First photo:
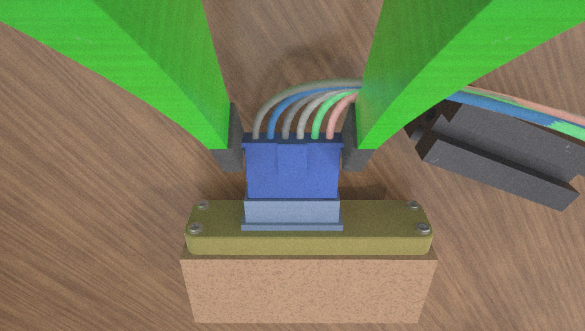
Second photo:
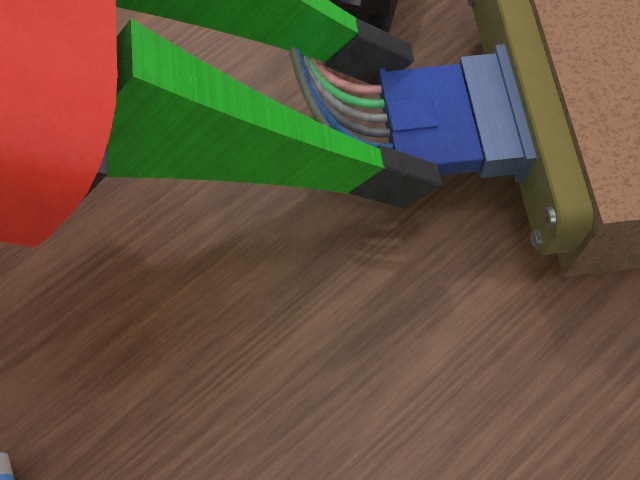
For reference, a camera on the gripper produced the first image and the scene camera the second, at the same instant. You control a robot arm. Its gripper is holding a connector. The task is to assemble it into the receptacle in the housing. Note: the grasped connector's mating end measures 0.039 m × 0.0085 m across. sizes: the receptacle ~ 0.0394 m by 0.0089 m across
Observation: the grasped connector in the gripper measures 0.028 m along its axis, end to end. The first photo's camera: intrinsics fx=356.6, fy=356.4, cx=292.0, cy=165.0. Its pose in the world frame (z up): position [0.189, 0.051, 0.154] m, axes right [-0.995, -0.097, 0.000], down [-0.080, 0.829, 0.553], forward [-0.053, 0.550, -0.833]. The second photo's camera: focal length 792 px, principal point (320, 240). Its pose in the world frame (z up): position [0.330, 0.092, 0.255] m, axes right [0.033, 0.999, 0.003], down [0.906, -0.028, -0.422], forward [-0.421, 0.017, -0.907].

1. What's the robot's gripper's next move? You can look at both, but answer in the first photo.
It's lined up and straight, so slide it straight in.
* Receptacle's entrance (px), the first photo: (292, 193)
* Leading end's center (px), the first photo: (292, 192)
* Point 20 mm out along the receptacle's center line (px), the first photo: (292, 155)
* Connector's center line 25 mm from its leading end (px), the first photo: (292, 144)
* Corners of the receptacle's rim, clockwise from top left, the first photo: (249, 187), (335, 187), (337, 199), (247, 199)
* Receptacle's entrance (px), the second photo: (470, 116)
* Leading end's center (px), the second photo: (469, 116)
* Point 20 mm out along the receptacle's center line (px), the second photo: (412, 123)
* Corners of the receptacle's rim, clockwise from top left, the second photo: (460, 62), (485, 159), (480, 173), (456, 77)
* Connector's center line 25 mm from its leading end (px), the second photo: (397, 124)
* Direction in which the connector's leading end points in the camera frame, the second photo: [0.99, -0.12, 0.06]
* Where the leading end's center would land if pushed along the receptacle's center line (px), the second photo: (470, 116)
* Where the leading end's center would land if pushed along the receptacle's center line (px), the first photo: (292, 193)
